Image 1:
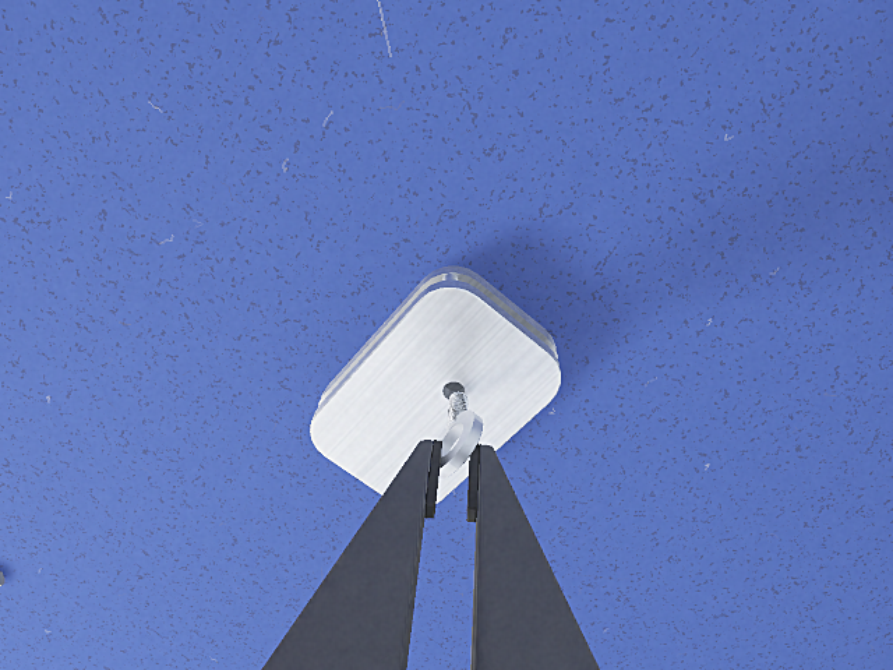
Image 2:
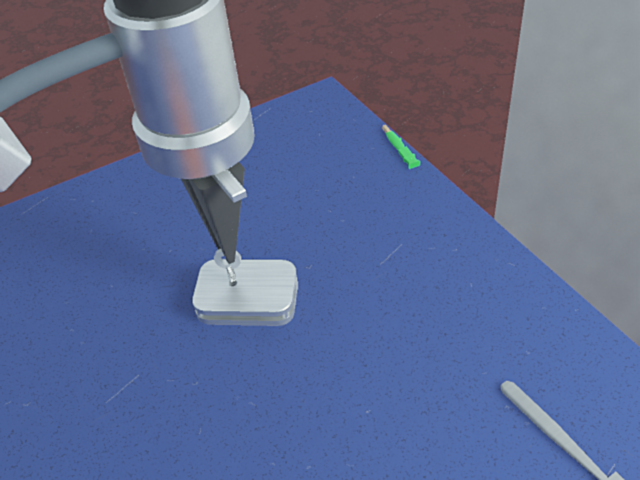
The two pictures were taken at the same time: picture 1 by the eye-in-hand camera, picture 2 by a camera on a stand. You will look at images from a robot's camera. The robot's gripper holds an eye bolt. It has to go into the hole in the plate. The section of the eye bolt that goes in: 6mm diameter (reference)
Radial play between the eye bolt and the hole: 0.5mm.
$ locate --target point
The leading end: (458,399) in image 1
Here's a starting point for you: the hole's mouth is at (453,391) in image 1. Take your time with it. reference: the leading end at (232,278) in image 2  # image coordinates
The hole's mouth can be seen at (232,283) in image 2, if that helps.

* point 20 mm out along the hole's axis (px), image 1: (450,428)
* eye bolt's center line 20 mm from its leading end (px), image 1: (455,436)
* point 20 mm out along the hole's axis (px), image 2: (229,265)
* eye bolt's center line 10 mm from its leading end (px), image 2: (230,270)
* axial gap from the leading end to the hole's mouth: 2.9 mm
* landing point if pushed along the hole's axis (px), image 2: (233,281)
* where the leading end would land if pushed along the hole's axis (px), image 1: (459,394)
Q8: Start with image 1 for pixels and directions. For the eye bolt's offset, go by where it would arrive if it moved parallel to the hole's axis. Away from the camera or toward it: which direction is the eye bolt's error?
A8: Away from the camera.
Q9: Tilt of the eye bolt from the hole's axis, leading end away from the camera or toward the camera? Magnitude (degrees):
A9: 1 deg away
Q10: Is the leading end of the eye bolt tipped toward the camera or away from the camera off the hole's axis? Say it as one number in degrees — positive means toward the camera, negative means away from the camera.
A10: -1
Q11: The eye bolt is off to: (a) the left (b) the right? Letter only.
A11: b
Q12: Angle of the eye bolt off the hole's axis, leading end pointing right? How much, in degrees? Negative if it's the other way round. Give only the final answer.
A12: 0
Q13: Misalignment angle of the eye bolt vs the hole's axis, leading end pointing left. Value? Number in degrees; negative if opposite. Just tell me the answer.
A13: 0
